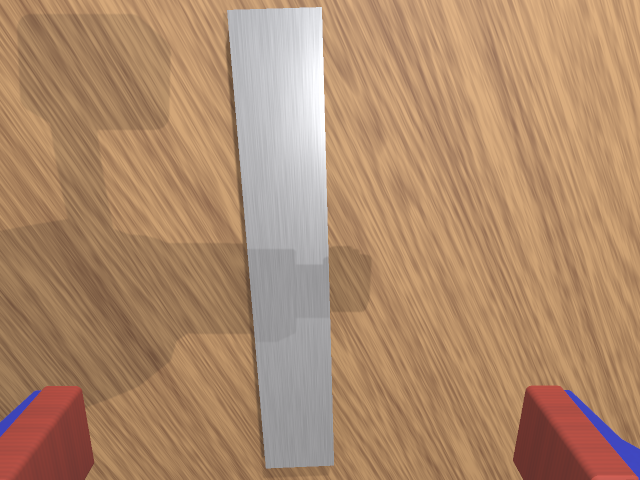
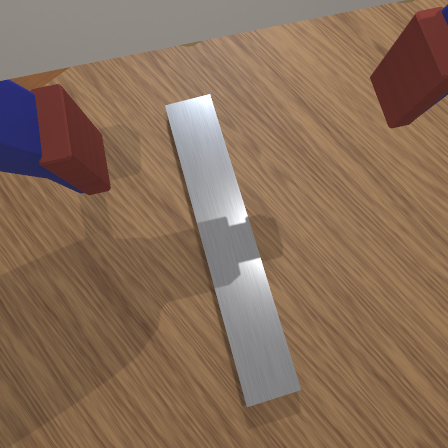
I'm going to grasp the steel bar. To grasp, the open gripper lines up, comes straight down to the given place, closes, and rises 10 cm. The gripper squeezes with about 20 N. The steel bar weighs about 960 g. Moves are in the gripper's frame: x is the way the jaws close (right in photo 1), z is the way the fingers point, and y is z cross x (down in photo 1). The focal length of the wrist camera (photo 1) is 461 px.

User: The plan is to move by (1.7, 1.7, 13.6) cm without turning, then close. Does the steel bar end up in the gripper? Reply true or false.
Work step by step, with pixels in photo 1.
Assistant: Open fingertips: (242, 274) and (434, 275)
Their height above the table: 0.6 cm
Way in: clear.
The fingers overlap it by 0.6 cm from their tips.
Width at the pads: 4.0 cm
Once gripped, the pads press on it head-on.
Weight: about 960 g
Center of mass: (289, 270), 0.3 cm horizontally from the middle of where it's gripped
The pads can hold that.
Answer: true
